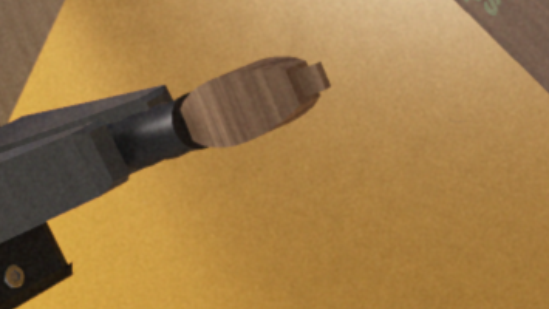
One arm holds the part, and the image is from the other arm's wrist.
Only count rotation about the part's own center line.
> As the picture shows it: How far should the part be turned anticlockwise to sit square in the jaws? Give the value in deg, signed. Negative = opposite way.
5
